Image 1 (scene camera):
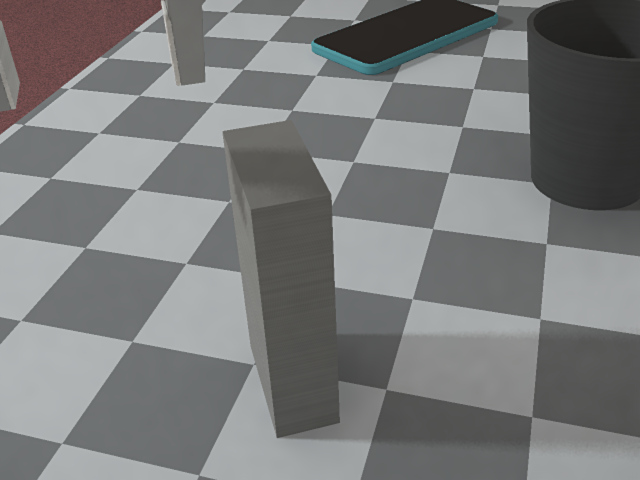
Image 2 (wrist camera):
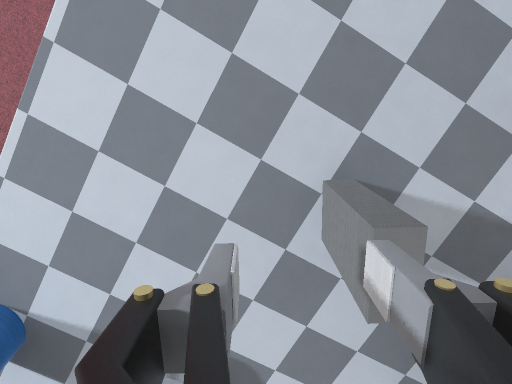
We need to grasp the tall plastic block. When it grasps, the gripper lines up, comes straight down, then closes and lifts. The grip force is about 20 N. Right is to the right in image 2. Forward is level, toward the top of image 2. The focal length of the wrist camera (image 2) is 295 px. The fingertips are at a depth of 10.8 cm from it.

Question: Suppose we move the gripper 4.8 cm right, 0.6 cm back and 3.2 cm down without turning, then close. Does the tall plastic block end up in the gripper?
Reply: Yes

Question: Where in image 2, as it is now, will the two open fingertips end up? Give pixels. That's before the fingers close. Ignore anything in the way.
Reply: [343, 243] and [440, 241]

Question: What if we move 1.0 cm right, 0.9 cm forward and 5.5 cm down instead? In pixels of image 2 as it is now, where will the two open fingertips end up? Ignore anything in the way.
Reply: [262, 200] and [348, 198]

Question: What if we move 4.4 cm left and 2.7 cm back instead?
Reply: [127, 329] and [246, 327]

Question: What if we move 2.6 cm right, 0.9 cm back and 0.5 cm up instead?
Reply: [310, 297] and [438, 294]

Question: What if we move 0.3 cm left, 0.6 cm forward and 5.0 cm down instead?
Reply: [237, 209] and [324, 207]

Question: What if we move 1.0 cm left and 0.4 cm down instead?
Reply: [213, 261] and [335, 258]

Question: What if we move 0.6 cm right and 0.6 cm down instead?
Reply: [254, 258] and [373, 256]

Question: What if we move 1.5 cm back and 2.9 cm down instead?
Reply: [242, 265] and [339, 263]

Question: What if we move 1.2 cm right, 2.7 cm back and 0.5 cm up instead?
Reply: [272, 338] and [396, 335]
